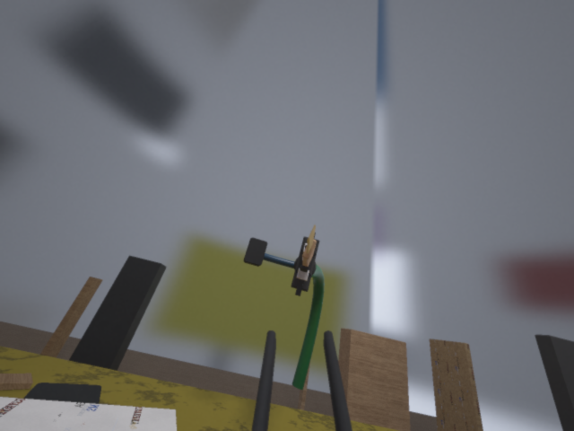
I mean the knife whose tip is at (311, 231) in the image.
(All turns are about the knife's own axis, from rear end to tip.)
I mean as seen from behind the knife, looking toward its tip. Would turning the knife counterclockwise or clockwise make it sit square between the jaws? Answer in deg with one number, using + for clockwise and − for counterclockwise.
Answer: 11
